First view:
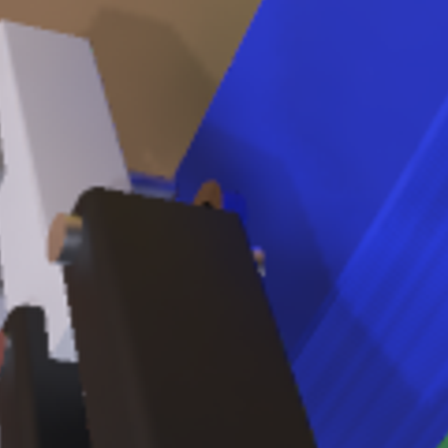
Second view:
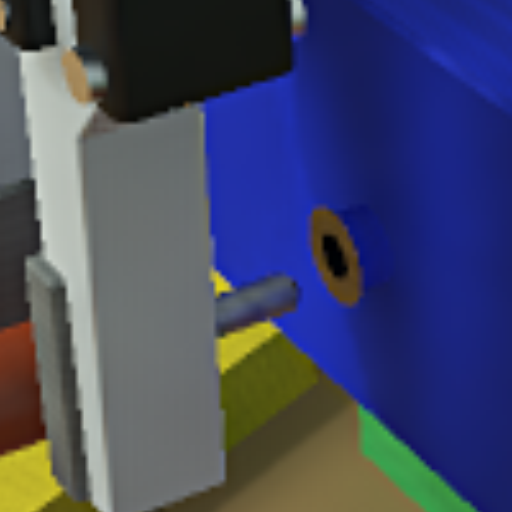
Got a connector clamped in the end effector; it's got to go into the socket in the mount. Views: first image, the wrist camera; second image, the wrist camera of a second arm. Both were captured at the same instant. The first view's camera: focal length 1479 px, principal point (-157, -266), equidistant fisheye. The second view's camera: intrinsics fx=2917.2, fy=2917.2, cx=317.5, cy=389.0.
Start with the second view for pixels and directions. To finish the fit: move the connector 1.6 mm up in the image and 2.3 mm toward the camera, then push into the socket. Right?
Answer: Yes. It's already straight, so go ahead.
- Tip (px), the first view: (172, 194)
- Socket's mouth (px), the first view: (204, 219)
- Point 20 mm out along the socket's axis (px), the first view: (54, 191)
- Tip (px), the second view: (292, 289)
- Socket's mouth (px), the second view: (335, 256)
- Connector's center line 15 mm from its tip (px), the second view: (152, 339)
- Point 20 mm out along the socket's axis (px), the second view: (147, 322)
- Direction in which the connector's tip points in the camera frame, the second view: [0.86, -0.32, 0.39]
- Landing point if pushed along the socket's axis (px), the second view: (331, 275)
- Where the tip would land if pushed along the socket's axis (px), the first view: (203, 199)

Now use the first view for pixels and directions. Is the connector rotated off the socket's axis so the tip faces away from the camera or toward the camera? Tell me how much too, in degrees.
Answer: Unclear from this view: somewhere between 25 deg toward and 5 deg away. I'd look again from closer, or from another side.
